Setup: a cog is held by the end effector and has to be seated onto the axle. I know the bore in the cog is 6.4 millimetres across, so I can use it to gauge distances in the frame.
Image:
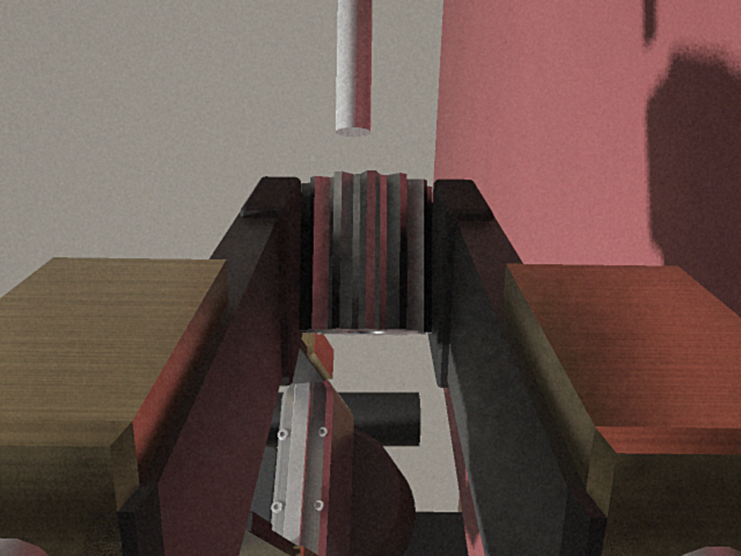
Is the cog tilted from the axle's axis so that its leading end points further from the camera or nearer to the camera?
Further
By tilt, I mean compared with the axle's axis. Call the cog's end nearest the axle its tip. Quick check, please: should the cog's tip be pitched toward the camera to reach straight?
Yes
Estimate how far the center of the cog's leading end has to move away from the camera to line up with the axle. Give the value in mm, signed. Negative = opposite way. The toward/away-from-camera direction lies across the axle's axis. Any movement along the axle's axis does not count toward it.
7.2
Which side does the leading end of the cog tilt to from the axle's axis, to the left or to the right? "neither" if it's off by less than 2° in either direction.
neither
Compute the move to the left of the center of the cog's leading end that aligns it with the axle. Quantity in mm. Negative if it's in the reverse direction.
2.4
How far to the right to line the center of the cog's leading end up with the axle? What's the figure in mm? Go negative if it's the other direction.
-2.4
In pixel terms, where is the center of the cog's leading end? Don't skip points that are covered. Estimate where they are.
[366, 187]
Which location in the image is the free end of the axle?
[353, 132]
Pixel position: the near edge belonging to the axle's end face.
[353, 127]
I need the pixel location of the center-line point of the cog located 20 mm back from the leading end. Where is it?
[365, 315]
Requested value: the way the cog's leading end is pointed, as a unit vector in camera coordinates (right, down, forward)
[0.01, -0.99, 0.12]
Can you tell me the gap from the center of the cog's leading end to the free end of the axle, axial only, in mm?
10.8 mm
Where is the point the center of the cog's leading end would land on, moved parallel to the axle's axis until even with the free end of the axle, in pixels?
[367, 119]
